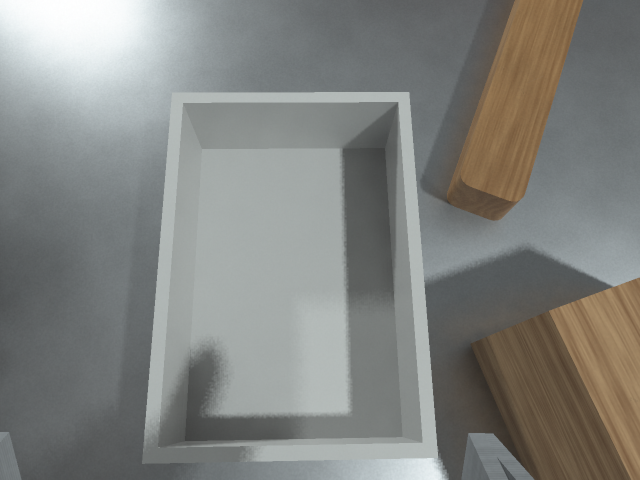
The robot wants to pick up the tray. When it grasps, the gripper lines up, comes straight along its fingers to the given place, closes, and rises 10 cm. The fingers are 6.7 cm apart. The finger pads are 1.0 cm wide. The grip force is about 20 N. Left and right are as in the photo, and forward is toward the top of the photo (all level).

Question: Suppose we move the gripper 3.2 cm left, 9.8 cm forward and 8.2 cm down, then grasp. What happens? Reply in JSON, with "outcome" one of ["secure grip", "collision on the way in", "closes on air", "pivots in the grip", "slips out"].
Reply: {"outcome": "secure grip"}

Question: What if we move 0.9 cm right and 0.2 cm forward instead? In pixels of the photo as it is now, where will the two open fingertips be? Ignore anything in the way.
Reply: (78, 445) and (522, 445)

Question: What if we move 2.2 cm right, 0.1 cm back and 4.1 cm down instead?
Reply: (211, 445) and (509, 446)

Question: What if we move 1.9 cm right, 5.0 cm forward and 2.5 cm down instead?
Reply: (202, 206) and (500, 209)
